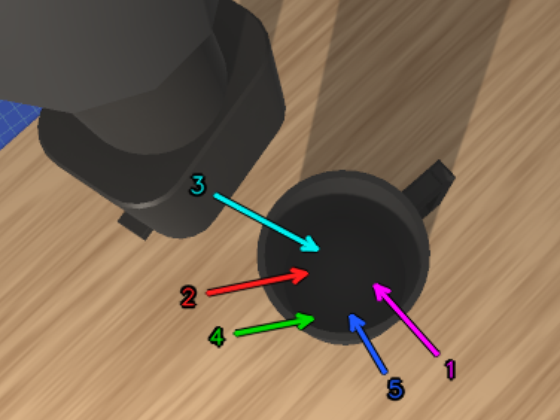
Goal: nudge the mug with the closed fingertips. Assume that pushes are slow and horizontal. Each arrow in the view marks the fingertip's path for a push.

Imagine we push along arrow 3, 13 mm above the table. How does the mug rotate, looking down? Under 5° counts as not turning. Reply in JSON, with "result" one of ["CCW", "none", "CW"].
{"result": "none"}
